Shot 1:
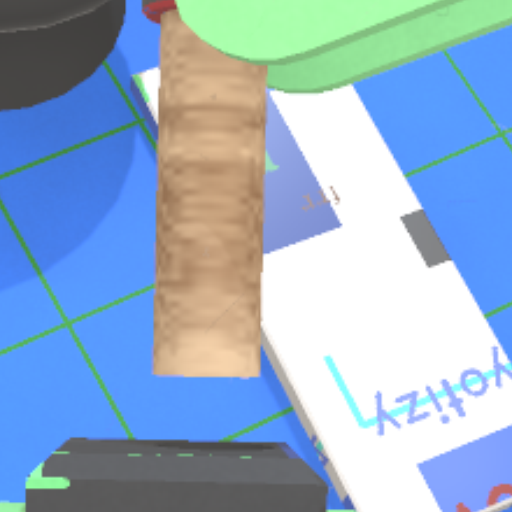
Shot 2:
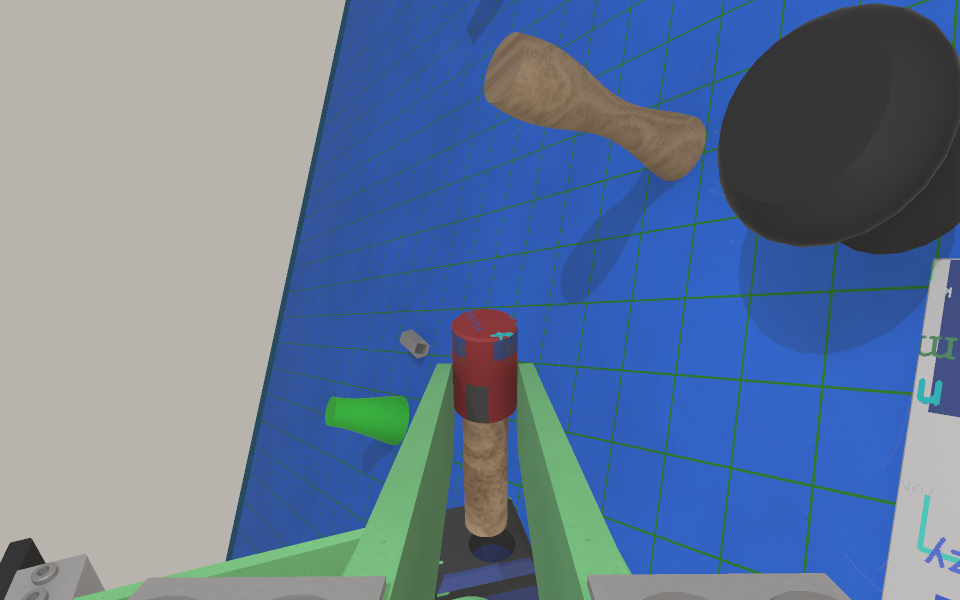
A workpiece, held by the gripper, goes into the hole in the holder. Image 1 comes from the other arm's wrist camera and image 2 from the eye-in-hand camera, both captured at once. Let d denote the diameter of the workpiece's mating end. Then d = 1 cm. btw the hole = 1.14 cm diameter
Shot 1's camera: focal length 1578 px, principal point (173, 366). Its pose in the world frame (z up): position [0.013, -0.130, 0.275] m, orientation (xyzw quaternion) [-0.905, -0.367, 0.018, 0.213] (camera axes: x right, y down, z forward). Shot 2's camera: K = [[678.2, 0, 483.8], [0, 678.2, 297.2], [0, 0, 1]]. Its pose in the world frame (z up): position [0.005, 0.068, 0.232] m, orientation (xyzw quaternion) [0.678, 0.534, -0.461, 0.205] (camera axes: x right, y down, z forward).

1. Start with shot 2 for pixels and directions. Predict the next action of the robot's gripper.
Move the workpiece 1.4 mm right and 0.6 mm towards the camera. Then push it straight in.
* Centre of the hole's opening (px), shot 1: (214, 446)
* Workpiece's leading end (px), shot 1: (206, 375)
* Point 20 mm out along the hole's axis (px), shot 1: (219, 232)
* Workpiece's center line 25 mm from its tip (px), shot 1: (212, 106)
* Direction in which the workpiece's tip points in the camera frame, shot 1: [-0.02, 1.00, 0.02]
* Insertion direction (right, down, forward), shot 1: [-0.02, 1.00, 0.02]
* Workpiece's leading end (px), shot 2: (486, 521)
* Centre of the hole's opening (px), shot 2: (491, 543)
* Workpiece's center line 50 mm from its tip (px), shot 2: (484, 337)
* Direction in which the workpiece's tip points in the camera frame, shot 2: [0.01, 0.90, 0.44]
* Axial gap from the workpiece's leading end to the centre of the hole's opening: 6.6 mm
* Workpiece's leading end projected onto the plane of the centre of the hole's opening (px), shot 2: (486, 541)
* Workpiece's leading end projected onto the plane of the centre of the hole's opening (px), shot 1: (204, 446)

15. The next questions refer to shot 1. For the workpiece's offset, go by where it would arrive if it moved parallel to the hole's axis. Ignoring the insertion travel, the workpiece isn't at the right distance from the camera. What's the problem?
It's too close to the camera.
